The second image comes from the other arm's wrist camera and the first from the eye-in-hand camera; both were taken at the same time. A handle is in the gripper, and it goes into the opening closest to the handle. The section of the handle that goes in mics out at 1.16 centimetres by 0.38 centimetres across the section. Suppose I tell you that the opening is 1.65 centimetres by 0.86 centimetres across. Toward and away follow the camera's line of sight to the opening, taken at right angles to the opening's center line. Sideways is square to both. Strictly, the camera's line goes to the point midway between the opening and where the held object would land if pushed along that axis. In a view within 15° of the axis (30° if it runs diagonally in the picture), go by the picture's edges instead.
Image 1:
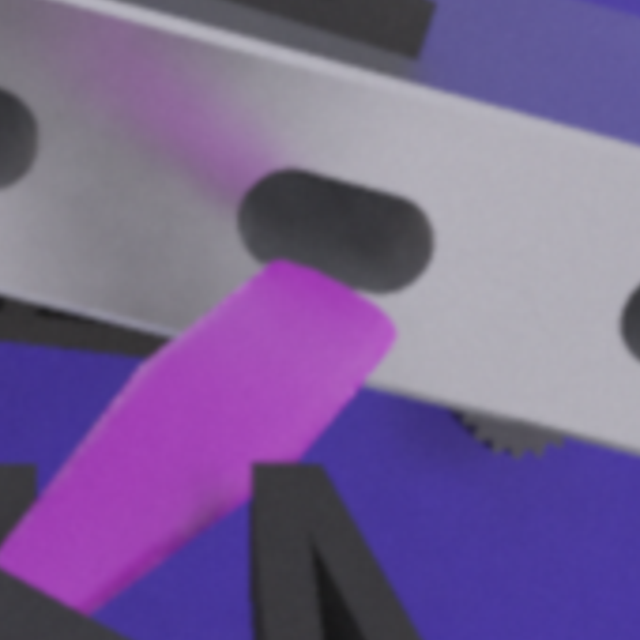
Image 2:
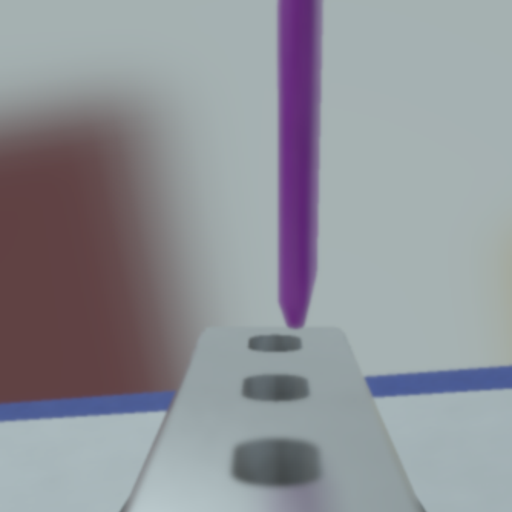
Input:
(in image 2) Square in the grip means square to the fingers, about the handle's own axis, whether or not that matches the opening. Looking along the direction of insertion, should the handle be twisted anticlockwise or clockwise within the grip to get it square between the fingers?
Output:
anticlockwise

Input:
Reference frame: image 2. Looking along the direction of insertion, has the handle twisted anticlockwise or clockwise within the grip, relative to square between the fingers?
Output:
clockwise

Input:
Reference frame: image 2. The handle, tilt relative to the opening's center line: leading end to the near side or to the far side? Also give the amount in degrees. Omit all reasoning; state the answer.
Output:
far side, 19.7°

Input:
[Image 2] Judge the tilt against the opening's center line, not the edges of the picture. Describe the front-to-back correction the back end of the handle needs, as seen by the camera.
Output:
Leaning away from the camera

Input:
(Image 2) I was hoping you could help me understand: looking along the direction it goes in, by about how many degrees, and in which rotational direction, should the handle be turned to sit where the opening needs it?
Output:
8.4° counterclockwise
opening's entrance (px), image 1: [336, 232]
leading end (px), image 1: [337, 298]
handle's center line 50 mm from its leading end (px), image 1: [156, 474]
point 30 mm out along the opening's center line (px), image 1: [385, 356]
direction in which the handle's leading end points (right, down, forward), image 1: [0.26, -0.28, 0.93]
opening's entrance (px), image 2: [275, 387]
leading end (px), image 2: [297, 315]
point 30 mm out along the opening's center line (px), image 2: [275, 141]
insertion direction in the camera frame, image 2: [0.00, 0.96, 0.29]
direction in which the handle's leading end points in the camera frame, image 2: [0.01, 0.81, 0.59]
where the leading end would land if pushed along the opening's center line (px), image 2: [297, 387]
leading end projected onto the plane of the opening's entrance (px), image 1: [325, 263]
